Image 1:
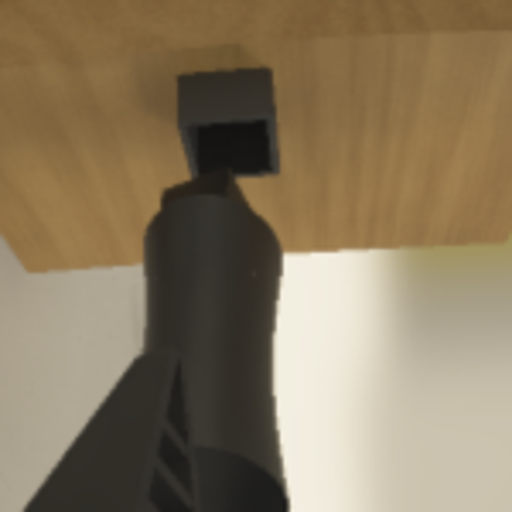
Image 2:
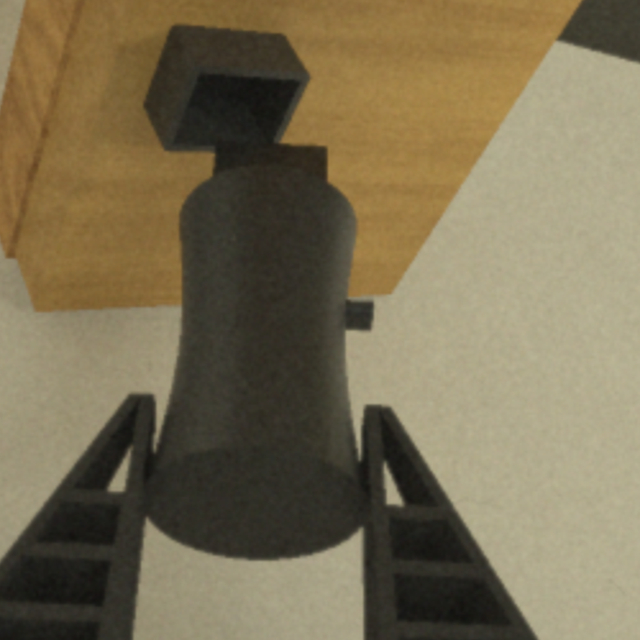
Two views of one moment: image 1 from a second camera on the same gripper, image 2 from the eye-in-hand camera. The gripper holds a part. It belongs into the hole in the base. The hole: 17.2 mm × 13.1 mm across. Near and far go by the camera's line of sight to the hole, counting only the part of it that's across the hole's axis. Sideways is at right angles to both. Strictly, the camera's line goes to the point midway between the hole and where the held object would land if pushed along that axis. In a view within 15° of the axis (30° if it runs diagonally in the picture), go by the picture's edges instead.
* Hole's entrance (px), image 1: [231, 149]
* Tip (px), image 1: [215, 211]
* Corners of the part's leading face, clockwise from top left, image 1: [165, 188], [227, 165], [265, 233], [204, 254]
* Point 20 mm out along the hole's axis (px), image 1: [235, 257]
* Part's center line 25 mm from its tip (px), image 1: [211, 314]
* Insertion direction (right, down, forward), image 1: [-0.02, -0.95, 0.31]
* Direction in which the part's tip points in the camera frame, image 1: [0.04, -0.73, 0.68]
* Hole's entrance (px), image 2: [236, 112]
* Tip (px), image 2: [270, 174]
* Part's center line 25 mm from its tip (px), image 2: [264, 291]
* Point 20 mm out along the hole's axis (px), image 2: [288, 205]
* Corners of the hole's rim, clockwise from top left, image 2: [199, 72], [301, 80], [270, 147], [171, 144]
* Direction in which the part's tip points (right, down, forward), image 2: [0.04, -0.73, 0.68]
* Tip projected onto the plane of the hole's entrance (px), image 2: [245, 129]
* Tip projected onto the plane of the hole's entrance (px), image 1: [214, 159]
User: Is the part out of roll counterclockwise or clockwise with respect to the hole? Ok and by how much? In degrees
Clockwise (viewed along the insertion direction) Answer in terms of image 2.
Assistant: 19° counterclockwise
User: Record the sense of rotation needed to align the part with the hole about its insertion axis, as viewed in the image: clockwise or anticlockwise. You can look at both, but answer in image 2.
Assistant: clockwise
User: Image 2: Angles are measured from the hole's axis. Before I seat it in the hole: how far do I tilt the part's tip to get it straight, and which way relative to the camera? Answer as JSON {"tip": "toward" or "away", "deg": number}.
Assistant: {"tip": "toward", "deg": 17}
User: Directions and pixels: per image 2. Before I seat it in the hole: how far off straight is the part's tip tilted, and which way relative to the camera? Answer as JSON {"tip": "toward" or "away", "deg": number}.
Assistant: {"tip": "away", "deg": 17}
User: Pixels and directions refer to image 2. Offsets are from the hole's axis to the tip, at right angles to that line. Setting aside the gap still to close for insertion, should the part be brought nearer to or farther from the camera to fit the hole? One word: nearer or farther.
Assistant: nearer
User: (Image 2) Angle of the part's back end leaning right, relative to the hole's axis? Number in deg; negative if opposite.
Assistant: -19
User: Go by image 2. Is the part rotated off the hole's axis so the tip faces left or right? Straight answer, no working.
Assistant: Right
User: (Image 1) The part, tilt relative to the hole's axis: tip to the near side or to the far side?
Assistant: Far side
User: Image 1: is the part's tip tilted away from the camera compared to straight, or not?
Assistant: yes
